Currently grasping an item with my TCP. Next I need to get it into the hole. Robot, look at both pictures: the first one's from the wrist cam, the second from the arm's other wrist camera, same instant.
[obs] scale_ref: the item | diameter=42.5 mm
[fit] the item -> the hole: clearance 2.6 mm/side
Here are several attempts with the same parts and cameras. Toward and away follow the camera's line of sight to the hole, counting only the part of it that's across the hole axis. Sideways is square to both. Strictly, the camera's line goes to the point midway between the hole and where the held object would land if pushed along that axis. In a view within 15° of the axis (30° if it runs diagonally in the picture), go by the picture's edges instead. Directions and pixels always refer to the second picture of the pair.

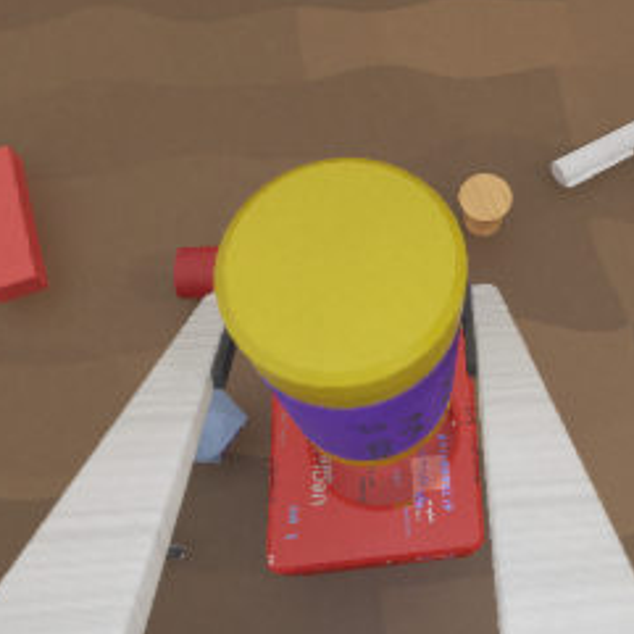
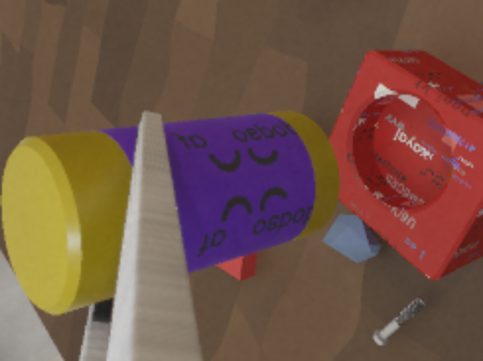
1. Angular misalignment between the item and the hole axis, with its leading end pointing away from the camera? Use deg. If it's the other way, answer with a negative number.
0
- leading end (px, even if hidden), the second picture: (295, 172)
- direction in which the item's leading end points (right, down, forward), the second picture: [0.72, -0.08, 0.68]

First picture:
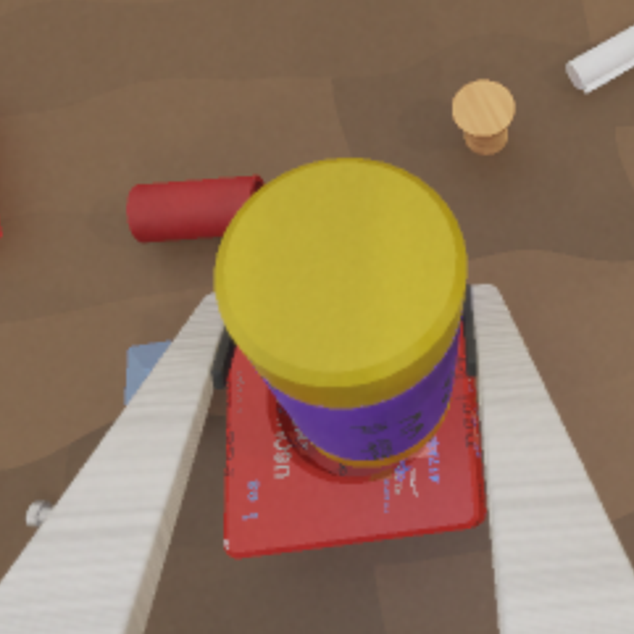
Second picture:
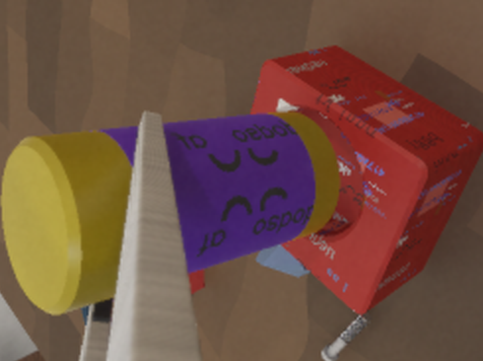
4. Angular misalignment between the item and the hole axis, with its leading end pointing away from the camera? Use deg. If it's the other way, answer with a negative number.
3
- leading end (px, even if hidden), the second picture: (295, 172)
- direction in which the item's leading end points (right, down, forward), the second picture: [0.72, -0.08, 0.68]

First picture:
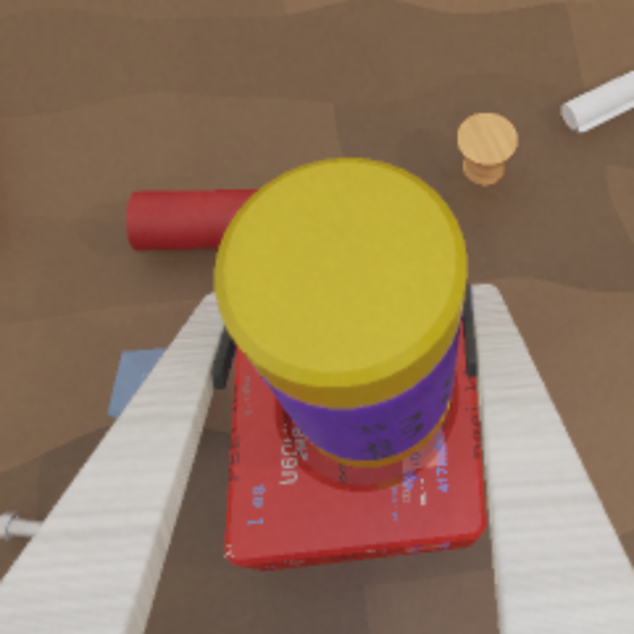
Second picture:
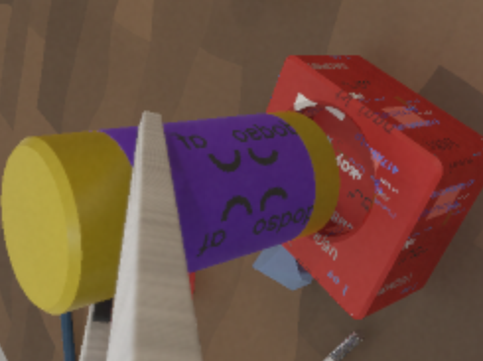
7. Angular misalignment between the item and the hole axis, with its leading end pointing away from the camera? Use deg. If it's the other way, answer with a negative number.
0
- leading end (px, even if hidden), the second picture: (295, 172)
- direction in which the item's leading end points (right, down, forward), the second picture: [0.72, -0.08, 0.68]

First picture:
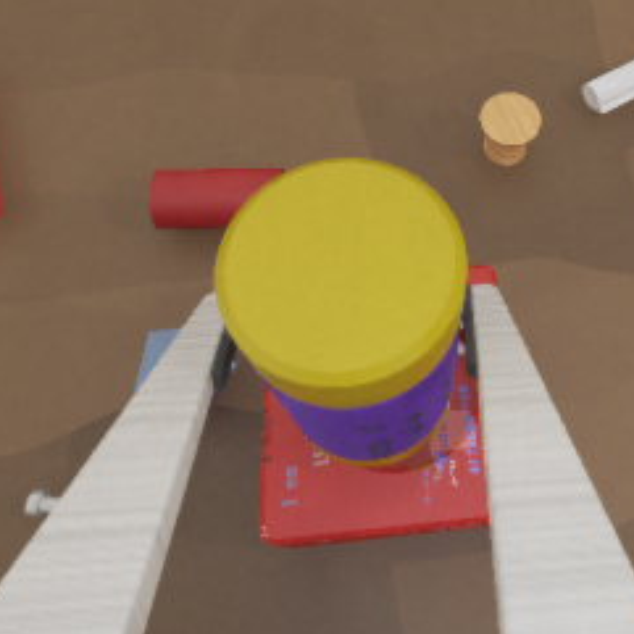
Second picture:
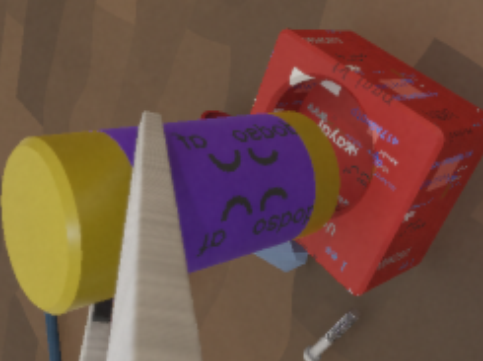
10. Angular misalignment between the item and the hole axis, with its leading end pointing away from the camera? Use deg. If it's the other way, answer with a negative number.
-2
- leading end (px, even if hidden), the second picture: (295, 172)
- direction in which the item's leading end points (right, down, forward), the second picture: [0.72, -0.08, 0.68]
